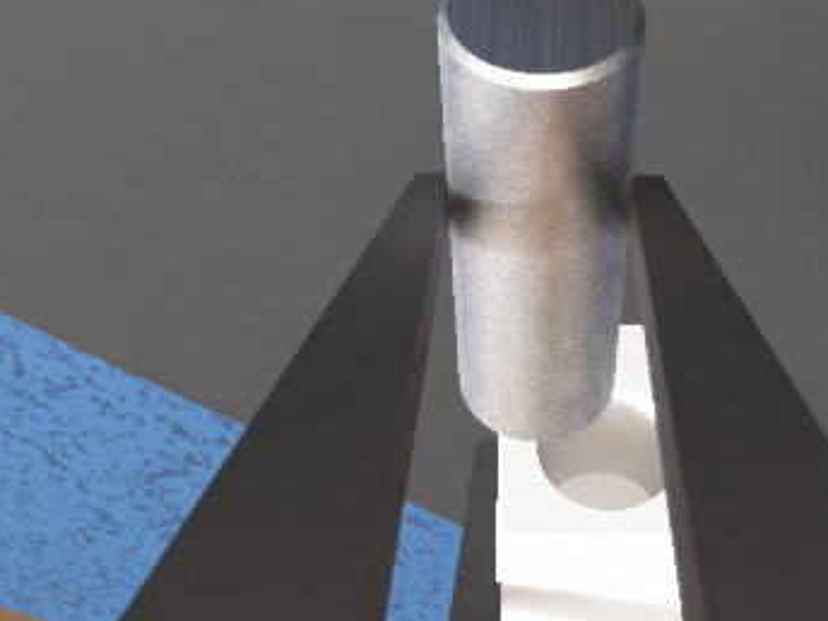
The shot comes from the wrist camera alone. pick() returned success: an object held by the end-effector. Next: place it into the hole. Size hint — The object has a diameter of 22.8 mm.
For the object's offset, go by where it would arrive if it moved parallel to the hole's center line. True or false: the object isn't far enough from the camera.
True

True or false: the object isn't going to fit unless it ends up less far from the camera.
False

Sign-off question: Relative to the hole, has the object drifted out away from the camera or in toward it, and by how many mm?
In toward the camera, 6 mm

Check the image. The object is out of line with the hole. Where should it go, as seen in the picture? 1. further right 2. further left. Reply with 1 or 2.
1
